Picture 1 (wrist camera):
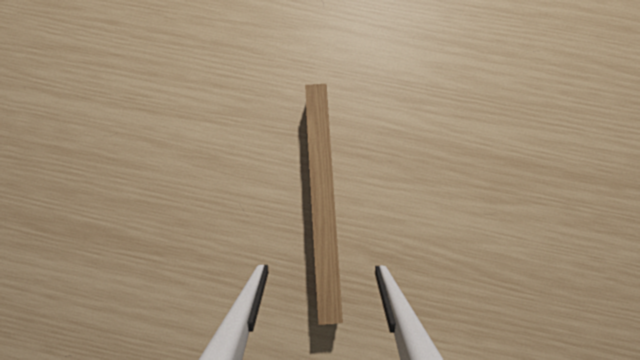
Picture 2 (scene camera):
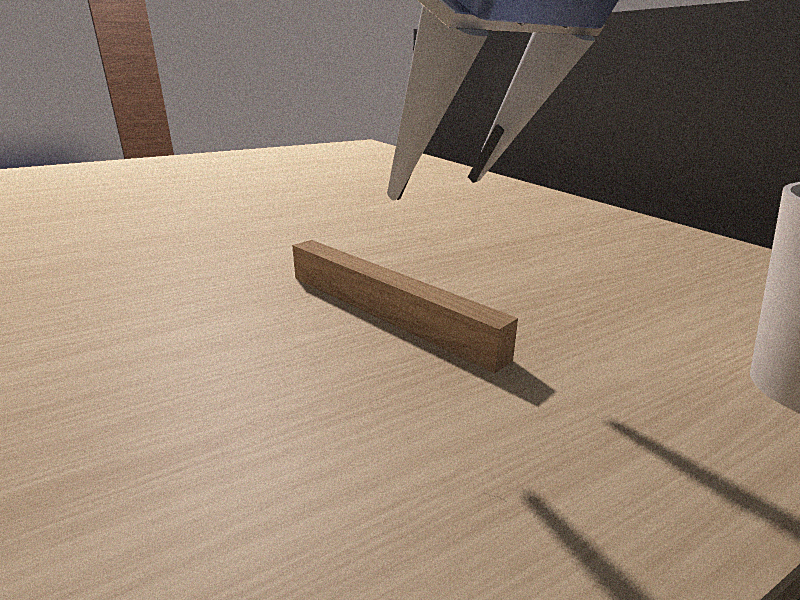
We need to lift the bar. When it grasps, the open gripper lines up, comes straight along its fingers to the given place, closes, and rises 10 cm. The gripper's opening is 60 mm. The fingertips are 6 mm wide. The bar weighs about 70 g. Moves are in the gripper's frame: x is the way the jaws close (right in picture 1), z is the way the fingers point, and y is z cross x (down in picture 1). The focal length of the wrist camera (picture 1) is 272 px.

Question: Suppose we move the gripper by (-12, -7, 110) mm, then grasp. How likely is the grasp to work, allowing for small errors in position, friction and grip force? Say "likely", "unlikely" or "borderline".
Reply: likely

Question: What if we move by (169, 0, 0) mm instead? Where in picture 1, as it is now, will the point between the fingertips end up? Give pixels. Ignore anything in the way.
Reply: (621, 270)

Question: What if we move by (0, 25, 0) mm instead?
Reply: (321, 301)

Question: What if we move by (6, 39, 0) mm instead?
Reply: (330, 319)

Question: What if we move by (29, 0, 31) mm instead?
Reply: (364, 237)

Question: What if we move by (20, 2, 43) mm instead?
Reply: (350, 230)

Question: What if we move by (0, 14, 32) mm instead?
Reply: (321, 253)

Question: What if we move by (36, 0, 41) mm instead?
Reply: (372, 229)
